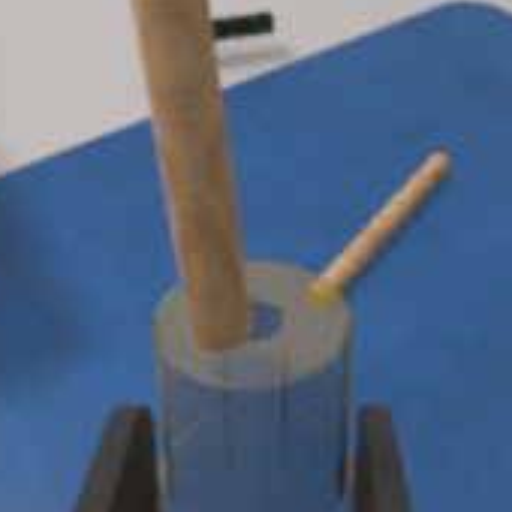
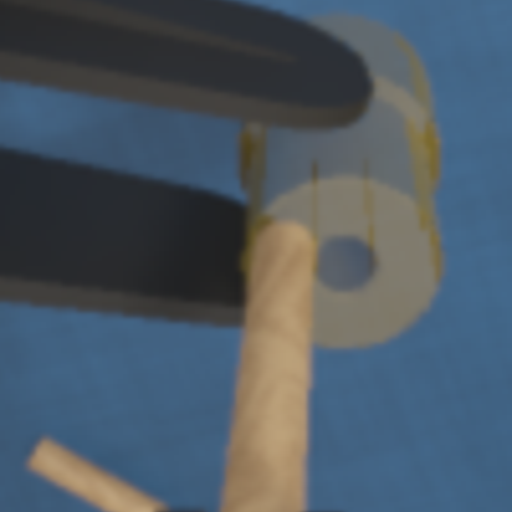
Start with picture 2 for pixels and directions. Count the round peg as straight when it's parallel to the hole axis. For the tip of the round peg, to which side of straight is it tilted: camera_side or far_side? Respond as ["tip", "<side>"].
["tip", "far_side"]
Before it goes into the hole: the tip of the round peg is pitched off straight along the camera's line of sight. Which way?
Away from the lens
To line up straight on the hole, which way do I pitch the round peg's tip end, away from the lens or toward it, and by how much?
Toward the lens, 5.1°
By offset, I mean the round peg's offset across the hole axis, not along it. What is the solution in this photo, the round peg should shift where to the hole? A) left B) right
B
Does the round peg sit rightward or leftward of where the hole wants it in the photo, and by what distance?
Leftward, 5 mm
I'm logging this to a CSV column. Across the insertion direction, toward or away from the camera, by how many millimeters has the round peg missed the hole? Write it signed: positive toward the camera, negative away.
4
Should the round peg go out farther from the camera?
Yes
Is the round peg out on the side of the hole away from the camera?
No
